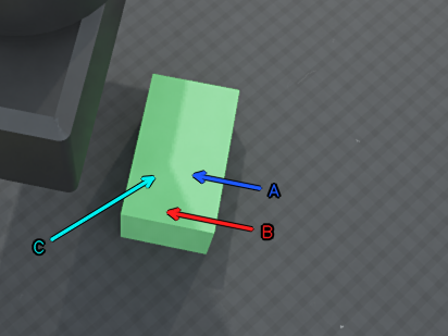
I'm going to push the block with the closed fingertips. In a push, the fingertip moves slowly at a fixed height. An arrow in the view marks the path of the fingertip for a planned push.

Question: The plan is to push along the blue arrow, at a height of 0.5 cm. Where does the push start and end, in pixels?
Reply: From (259, 188) to (194, 175)

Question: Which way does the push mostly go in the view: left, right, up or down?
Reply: left

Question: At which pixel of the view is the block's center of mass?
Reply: (179, 164)

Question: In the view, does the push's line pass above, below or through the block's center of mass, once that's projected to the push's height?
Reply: Through it

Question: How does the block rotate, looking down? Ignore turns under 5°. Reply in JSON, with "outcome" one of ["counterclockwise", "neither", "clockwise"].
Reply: {"outcome": "neither"}
